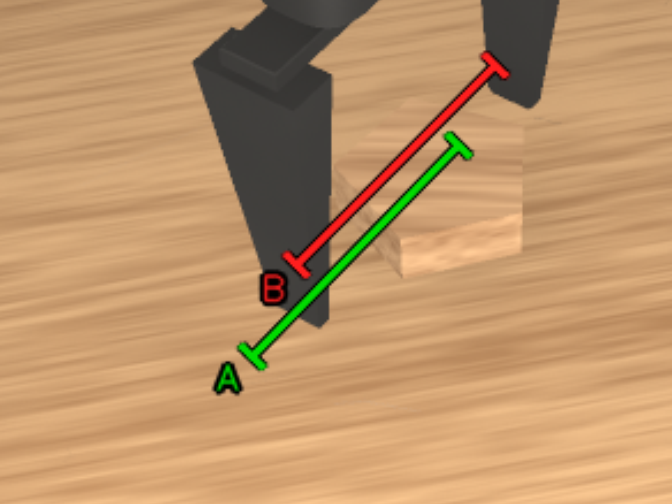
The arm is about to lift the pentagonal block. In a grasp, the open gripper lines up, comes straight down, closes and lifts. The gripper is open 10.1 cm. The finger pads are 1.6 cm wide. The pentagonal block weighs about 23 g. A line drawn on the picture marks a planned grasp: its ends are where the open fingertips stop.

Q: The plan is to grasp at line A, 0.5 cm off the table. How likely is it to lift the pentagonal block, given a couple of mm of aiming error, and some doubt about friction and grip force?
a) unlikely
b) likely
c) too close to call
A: a
